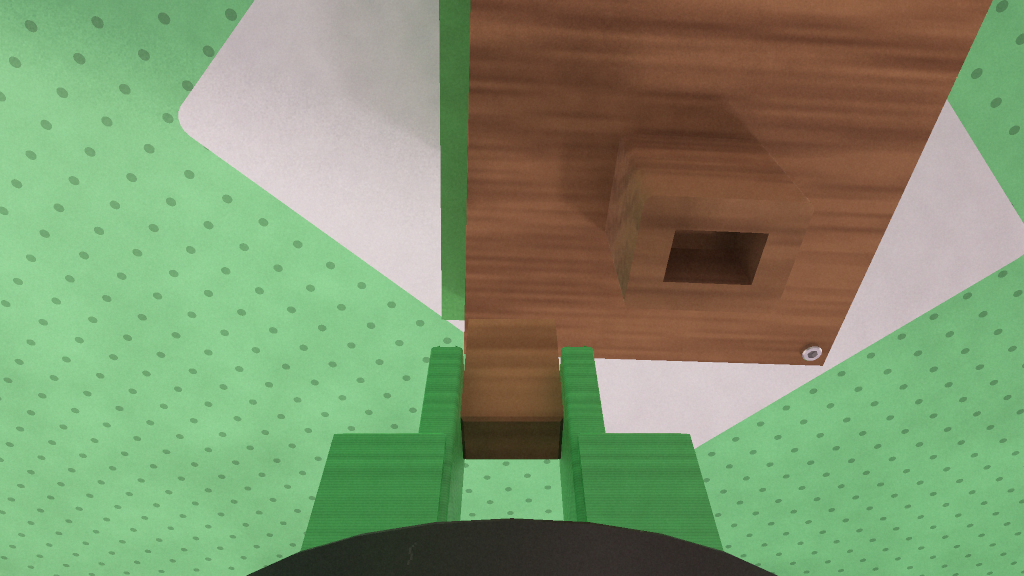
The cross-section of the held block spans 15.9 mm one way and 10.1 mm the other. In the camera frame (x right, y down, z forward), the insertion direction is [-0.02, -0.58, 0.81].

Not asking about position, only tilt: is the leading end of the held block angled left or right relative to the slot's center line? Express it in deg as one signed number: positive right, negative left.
+1.2

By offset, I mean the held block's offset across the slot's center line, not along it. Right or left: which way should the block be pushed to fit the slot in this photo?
It should be pushed to the right.

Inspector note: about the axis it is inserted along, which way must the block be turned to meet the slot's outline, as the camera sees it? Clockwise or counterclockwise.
clockwise

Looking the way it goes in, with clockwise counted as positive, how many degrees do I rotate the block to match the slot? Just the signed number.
+3.4

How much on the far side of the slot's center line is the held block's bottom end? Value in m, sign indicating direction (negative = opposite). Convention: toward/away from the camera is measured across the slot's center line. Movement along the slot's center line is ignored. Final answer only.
+0.0005
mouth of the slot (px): (714,258)
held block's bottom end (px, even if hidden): (512,338)
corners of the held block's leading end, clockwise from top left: (471,319), (552,319), (550,355), (473,355)
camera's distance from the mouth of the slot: 12.6 cm
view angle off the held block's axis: 41.3 deg
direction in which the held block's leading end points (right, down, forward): [0.00, -0.60, 0.80]
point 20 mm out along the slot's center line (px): (748,324)
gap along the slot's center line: 0.0088 m
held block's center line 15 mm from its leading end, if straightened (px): (513,395)
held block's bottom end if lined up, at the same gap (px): (728,285)
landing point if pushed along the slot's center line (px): (511,309)
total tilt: 1.4 deg
